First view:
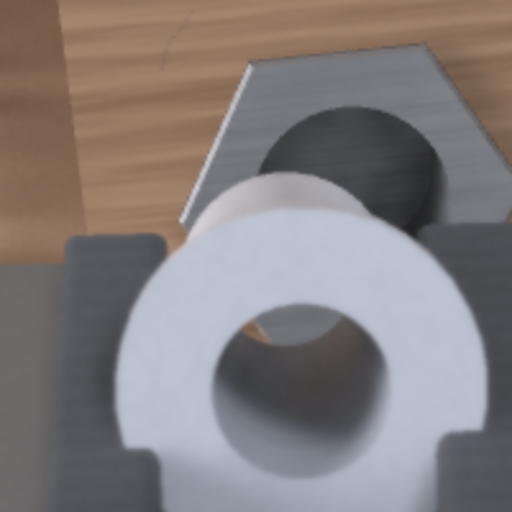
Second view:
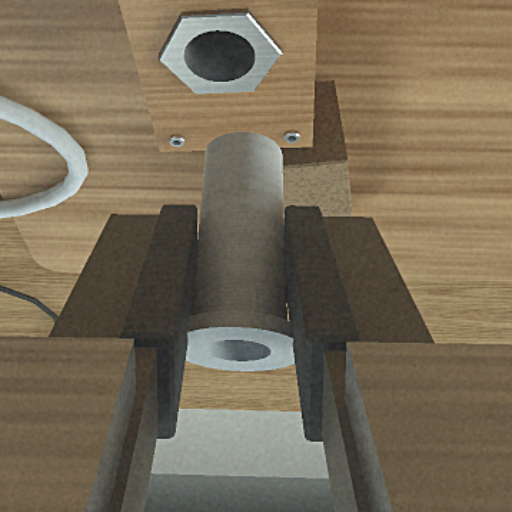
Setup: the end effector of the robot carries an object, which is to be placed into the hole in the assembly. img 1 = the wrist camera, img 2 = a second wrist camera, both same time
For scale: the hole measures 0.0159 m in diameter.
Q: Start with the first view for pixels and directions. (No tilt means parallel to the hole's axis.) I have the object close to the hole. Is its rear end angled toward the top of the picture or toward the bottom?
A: Top
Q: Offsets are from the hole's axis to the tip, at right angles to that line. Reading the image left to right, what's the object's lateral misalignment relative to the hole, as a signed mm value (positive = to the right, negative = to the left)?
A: -5.4 mm
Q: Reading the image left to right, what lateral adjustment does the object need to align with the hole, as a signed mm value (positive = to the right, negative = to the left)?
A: +5.4 mm
